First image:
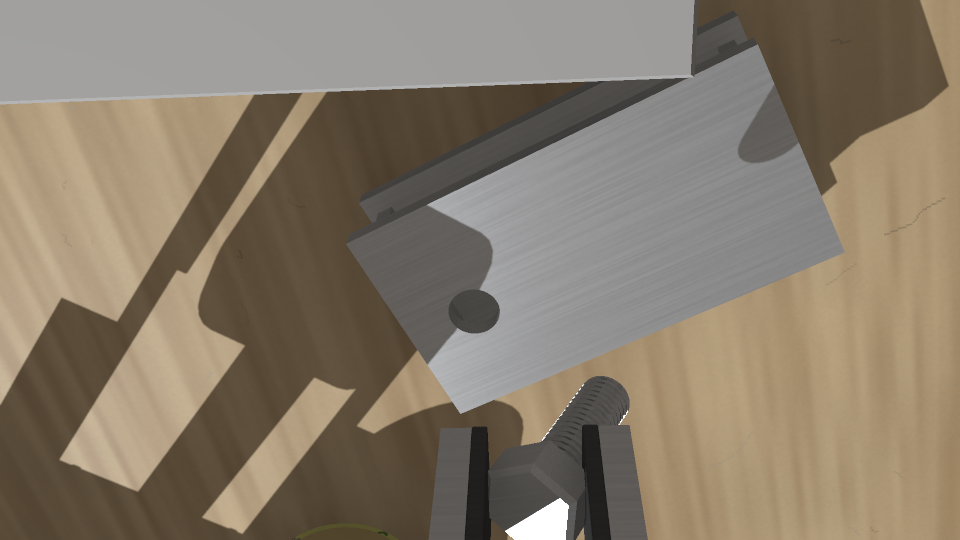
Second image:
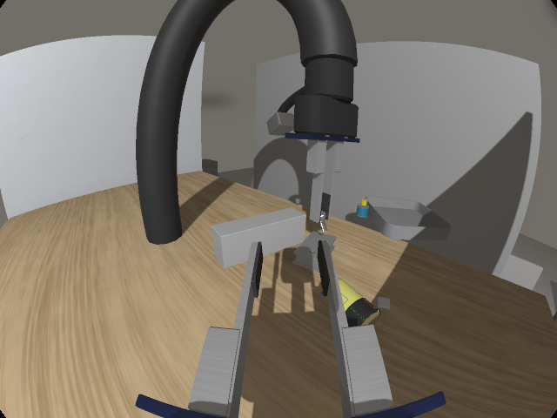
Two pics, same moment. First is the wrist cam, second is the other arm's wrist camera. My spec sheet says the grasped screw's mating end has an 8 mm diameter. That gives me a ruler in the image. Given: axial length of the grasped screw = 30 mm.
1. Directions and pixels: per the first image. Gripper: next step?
Tilt the grasped screw's tail end 24.1° to the right and 4.2° further from the camera, pivoting on its tip. Shift the grasped screw 21.2 mm to the left and 0.7 mm further from the camera. Then push it straight in.
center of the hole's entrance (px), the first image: [474, 311]
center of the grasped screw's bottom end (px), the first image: [606, 397]
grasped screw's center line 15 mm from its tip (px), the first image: [569, 450]
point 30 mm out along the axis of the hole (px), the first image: [466, 414]
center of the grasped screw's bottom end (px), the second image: [324, 230]
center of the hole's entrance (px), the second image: [312, 251]
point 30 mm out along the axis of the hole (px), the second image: [314, 232]
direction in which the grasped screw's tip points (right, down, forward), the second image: [0.34, 0.80, 0.50]
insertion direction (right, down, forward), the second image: [-0.04, 0.93, 0.36]
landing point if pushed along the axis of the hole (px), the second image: [322, 247]
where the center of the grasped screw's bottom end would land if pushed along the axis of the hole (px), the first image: [594, 305]
